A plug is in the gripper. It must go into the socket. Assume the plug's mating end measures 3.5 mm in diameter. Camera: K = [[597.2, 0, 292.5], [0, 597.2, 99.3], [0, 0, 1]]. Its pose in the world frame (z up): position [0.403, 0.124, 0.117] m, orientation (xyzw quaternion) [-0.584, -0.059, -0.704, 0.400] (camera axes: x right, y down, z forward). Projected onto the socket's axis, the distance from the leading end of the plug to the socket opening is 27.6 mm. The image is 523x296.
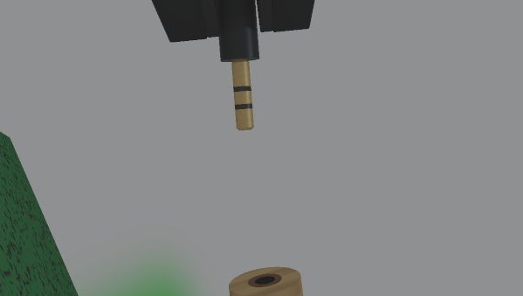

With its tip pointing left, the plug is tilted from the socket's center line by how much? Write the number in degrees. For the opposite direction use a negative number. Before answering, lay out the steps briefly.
Tip at (245, 130)
20 mm back along its center line: (237, 30)
If it were straight, that would be at (232, 29)
The difference has a component of 5.7 px right
At about 5.07 px/mm, that's 5.7 / 5.07 = 1.1 mm
Its tail end leans asin(1.1 / 20) = 3° that way, so its tip points left
=> 3
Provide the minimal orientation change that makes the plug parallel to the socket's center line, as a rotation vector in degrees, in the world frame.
[-2, -4, 4]
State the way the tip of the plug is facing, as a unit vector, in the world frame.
[0.62, -0.72, -0.32]
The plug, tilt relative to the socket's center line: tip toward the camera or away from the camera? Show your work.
If it were straight, the plug would be seen about 84° from end-on
It's seen about 88° from end-on
Its tail end leans 88 - 84 = 4° away from the camera, so its tip points toward the camera
=> Toward
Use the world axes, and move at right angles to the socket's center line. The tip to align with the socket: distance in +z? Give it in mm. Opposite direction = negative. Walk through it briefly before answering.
Move right ≈ -0.1 mm, along [-0.01, -0.35, 0.94]
Move away from the camera ≈ -8.6 mm, along [0.73, 0.63, 0.25]
z: -0.1 × 0.94 + -8.6 × 0.25 = -2.2 mm
=> -2.2
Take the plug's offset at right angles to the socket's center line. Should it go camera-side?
Yes.
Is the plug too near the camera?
No
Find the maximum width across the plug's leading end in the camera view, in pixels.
12 px
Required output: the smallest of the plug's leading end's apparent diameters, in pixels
0 px
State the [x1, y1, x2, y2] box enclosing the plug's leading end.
[239, 129, 251, 130]
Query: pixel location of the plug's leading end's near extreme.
(245, 130)
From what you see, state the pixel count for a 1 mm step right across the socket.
5.3
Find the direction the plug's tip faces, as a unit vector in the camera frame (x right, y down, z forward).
[0.08, 1.00, -0.01]
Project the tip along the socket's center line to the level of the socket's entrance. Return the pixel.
(263, 264)
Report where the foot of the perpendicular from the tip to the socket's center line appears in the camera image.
(245, 135)
